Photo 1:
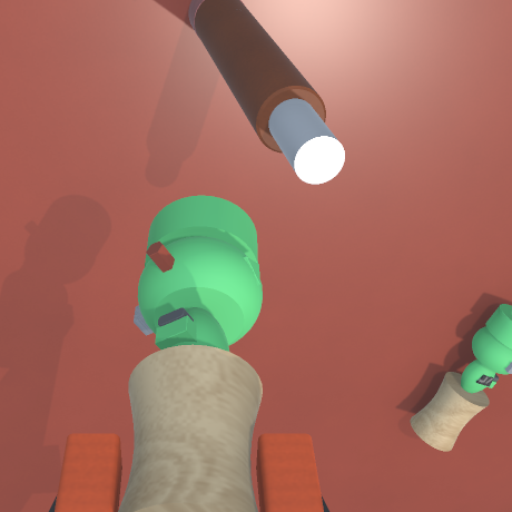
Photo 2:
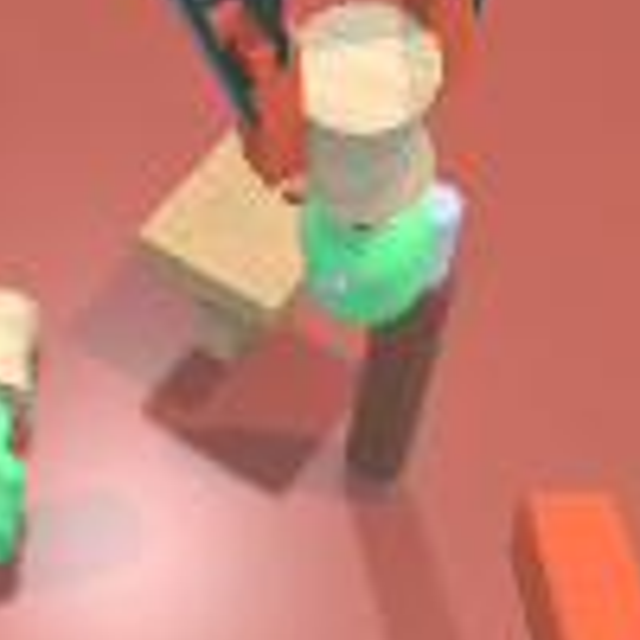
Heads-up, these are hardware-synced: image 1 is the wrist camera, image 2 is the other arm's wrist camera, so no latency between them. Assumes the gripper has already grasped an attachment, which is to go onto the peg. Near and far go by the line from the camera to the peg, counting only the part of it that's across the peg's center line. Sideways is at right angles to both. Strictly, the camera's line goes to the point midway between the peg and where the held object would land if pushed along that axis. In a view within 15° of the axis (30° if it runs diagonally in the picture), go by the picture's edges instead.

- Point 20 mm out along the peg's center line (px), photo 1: (352, 207)
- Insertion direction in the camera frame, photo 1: [-0.18, -0.56, 0.81]
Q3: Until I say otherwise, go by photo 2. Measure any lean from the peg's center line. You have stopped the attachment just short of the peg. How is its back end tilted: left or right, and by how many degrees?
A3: Left, 4°
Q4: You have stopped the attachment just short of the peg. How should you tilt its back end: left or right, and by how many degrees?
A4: Right, 4°
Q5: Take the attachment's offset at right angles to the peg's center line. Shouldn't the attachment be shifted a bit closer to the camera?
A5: No
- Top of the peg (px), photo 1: (319, 160)
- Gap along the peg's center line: 7.2 mm
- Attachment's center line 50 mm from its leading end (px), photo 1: (192, 440)
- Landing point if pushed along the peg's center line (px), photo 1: (196, 220)
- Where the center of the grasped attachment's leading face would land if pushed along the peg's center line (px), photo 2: (359, 293)
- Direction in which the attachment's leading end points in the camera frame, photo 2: [0.12, 0.46, 0.88]
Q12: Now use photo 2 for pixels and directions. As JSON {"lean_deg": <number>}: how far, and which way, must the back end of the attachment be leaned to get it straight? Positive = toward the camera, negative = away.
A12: {"lean_deg": -14}
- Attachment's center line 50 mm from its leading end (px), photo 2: (363, 131)
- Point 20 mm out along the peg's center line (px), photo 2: (451, 133)
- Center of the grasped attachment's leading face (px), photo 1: (202, 238)
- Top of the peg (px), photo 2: (435, 203)
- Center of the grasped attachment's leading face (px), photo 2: (364, 270)
